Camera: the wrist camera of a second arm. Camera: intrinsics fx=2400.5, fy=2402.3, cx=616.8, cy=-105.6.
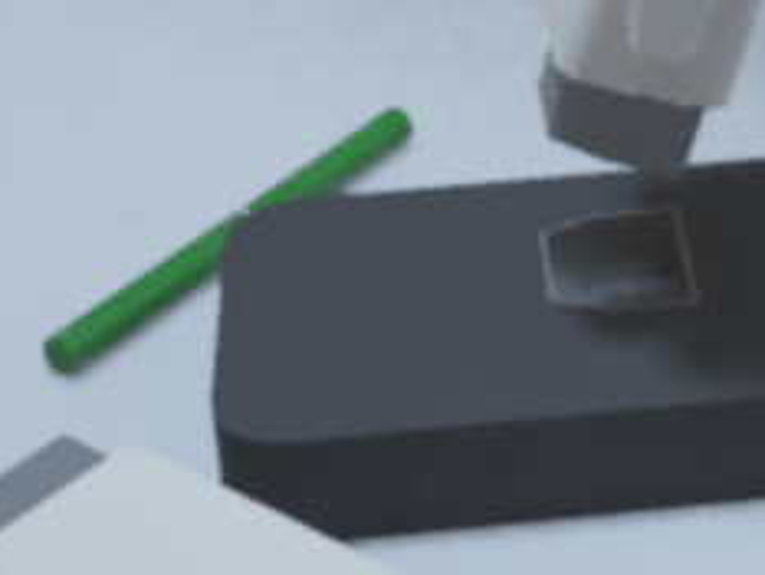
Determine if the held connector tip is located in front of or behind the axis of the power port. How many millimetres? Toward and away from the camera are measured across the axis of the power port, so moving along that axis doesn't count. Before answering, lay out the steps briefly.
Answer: Lower end at (606, 126), power port at (616, 260)
Gap along the axis ≈ 18.2 mm
Pushed straight in, it lands at (613, 273)
Its miss has a component of 12.7 px toward the viewer
Scale that way ≈ 4.91 px/mm
Offset = 12.7 / 4.91 = 2.6 mm
=> in front, 2.6 mm

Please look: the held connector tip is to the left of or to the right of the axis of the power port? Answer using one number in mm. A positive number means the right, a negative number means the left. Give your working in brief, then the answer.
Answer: Lower end at (606, 126), power port at (616, 260)
Gap along the axis ≈ 18.2 mm
Pushed straight in, it lands at (613, 273)
Its miss has a component of 3.3 px to the left
Scale that way ≈ 9.15 px/mm
Offset = 3.3 / 9.15 = 0.4 mm
=> -0.4

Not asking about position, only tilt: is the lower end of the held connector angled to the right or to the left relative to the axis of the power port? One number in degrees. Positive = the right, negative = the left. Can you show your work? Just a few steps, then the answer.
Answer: Lower end at (606, 126)
10 mm back along its center line: (633, 42)
If it were straight, that would be at (602, 41)
The difference has a component of 30.9 px to the right
At about 9.58 px/mm, that's 30.9 / 9.58 = 3.2 mm
Its top leans asin(3.2 / 10) = 19° that way, so its lower end points to the left
=> -19

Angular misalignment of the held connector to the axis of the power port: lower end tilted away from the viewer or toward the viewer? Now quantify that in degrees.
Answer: toward, 4°
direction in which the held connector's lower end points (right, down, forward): [-0.28, 0.91, 0.30]
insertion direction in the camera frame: [0.04, 0.92, 0.39]
